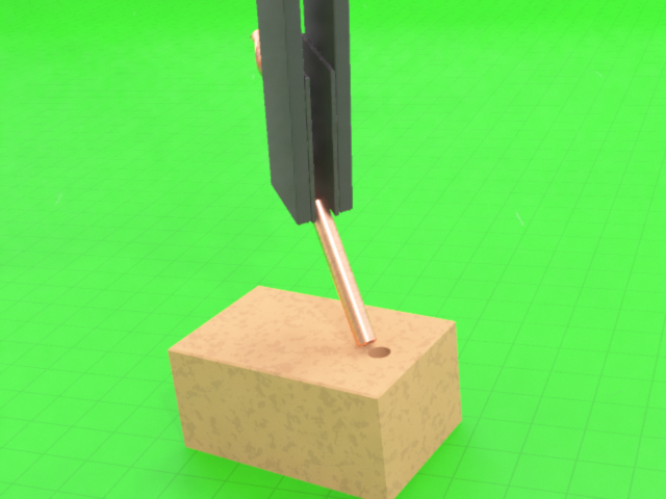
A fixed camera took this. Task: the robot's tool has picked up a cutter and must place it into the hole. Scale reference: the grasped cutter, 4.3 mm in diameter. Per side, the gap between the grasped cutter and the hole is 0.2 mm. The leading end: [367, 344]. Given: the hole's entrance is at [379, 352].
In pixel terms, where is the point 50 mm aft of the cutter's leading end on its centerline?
[284, 114]

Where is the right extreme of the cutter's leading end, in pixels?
[375, 341]

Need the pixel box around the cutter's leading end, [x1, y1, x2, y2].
[359, 341, 375, 347]

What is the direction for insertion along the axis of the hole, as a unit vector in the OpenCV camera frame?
[0.10, 0.92, 0.39]

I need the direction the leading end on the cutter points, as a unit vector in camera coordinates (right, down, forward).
[0.33, 0.93, -0.15]

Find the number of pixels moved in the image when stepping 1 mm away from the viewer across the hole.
2.5

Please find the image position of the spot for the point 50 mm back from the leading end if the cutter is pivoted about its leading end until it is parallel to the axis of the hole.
[342, 99]

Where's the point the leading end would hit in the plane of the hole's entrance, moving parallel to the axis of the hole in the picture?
[367, 349]

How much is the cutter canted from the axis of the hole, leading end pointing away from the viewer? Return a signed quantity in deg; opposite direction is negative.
-31.4

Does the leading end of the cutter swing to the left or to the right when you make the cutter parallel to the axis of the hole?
left

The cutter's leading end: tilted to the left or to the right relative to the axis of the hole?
right

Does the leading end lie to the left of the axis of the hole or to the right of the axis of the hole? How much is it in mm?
left, 2 mm

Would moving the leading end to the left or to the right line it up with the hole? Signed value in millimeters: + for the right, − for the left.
2

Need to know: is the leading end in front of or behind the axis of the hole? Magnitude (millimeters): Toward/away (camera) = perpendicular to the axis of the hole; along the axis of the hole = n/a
behind, 2 mm

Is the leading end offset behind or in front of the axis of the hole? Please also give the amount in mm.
behind, 2 mm
